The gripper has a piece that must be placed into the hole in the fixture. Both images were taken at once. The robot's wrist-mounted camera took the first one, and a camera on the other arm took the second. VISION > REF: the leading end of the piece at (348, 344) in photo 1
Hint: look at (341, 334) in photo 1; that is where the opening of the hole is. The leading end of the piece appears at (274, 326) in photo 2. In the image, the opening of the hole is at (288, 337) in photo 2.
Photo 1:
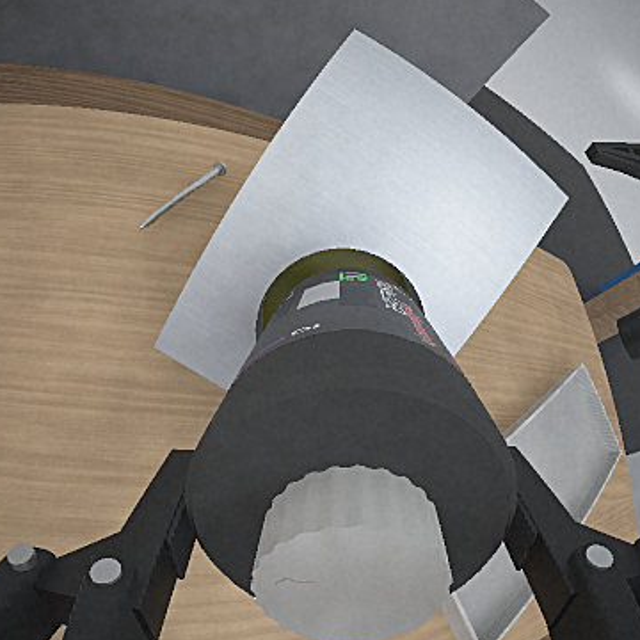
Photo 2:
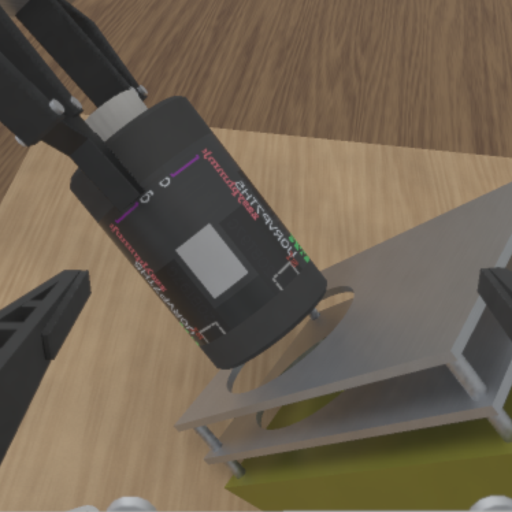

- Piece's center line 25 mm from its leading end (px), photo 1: (348, 372)
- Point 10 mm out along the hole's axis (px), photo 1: (343, 343)
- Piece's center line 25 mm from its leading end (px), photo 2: (234, 277)
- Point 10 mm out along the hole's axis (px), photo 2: (273, 318)
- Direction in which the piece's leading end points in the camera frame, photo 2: [0.61, 0.77, 0.15]
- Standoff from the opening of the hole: 8 mm
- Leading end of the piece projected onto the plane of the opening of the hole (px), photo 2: (285, 341)
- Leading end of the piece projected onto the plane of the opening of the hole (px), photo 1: (346, 338)

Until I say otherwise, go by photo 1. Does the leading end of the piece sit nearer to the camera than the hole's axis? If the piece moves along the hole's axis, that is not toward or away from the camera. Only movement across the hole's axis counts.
No

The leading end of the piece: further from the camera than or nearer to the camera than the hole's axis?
Further

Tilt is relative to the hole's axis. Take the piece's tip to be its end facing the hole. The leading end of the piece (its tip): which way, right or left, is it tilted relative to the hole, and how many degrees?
Right, 4°

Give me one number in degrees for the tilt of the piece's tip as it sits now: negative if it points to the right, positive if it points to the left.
-4°

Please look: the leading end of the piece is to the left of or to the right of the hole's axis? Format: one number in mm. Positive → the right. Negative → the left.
1
